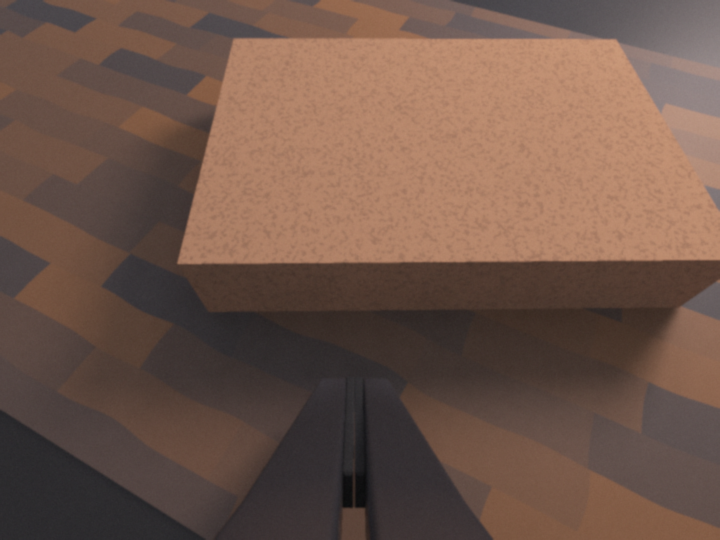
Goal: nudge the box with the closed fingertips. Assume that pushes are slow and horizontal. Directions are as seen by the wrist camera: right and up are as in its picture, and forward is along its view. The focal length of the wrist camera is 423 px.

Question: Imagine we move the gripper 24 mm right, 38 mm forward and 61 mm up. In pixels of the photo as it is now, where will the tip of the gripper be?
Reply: (422, 190)

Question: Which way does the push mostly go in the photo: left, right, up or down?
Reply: up

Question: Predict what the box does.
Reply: It slides along with almost no turn.
